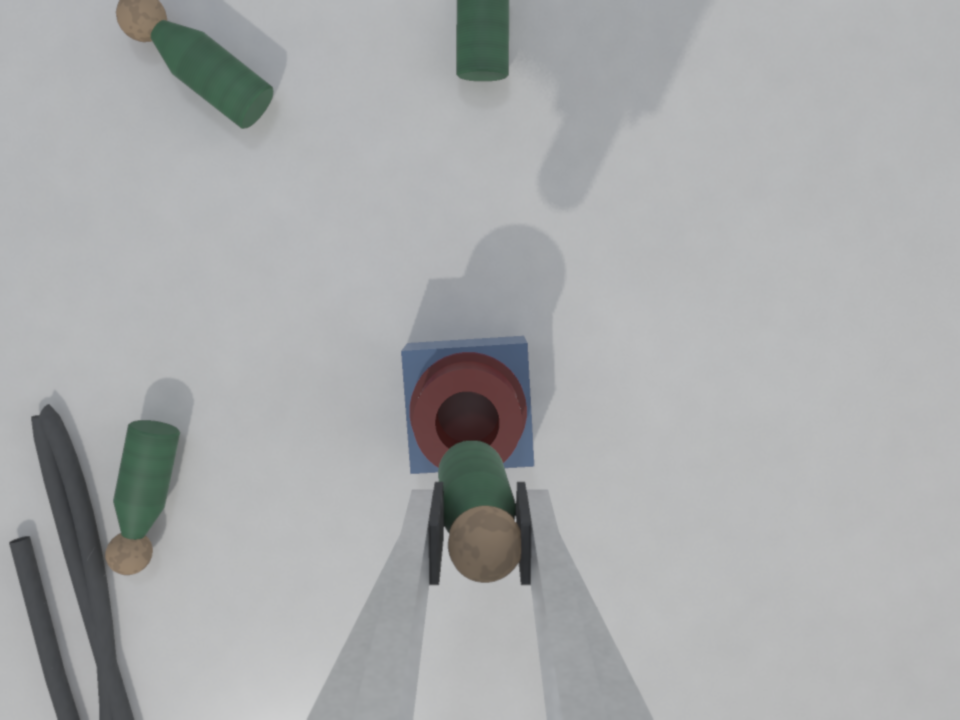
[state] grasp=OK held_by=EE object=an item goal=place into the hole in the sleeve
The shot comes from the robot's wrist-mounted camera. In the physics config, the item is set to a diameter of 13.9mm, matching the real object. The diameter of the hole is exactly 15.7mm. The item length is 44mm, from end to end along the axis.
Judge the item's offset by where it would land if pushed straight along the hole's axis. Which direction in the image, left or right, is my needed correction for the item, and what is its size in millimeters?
Left, 1 mm

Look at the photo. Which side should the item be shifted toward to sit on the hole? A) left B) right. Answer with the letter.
A

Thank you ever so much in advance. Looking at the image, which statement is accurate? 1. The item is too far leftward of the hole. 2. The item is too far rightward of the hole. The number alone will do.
2

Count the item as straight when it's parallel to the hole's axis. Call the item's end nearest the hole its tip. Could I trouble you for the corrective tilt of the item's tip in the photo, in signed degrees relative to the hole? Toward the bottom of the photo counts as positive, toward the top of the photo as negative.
+3°

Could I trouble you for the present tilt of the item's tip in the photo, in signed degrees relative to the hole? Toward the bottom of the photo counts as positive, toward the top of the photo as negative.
-3°

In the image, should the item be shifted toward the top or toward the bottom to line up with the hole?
Toward the top

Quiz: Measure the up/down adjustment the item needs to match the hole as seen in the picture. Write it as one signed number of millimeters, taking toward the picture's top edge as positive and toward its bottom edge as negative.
+4 mm

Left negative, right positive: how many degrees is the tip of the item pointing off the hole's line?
-4°

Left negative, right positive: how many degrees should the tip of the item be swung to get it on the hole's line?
4°
